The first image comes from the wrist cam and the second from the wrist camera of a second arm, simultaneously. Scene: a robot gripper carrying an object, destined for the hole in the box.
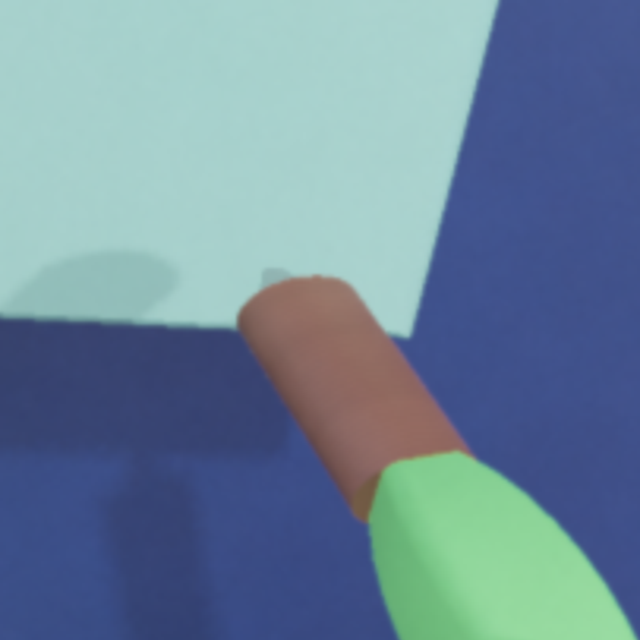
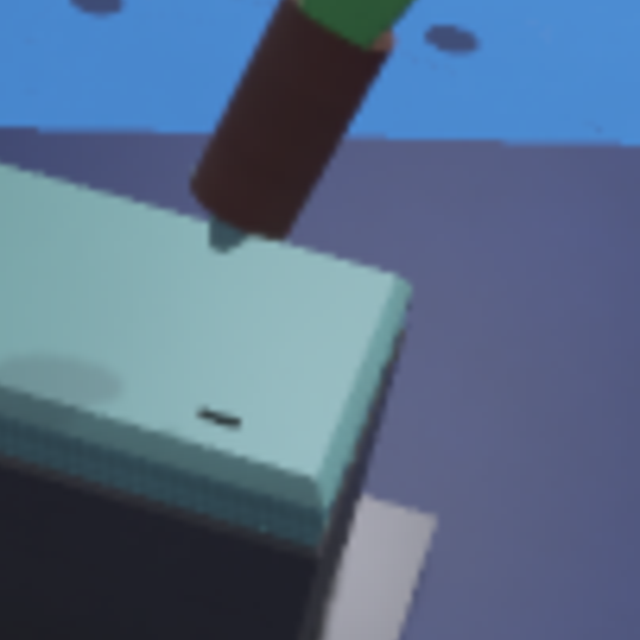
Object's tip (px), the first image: x=272, y=270
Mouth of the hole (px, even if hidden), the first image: x=290, y=285
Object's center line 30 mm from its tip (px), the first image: x=449, y=537
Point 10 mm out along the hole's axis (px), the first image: x=307, y=358
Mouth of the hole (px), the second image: x=219, y=418
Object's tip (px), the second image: x=217, y=248
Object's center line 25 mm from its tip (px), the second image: x=340, y=16
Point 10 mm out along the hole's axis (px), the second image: x=237, y=328
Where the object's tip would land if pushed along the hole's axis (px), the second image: x=199, y=350
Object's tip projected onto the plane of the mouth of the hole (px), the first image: x=253, y=190
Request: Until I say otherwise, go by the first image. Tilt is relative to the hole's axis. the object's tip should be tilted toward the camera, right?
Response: no
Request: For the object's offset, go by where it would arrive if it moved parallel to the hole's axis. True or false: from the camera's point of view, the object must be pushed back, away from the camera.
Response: True
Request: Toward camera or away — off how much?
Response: 10 mm toward the camera.
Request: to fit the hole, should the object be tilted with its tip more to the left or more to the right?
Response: right
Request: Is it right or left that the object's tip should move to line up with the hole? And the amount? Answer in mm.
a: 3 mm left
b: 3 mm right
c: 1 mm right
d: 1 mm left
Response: c
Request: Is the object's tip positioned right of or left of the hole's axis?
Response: Left
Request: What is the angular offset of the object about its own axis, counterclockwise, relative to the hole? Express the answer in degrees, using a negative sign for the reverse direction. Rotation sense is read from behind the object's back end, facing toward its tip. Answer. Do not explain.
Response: -1
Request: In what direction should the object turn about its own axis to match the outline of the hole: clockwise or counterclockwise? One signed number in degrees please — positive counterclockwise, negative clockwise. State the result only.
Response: 1
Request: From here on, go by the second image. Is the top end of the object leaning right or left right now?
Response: Right
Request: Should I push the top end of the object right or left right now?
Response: Left
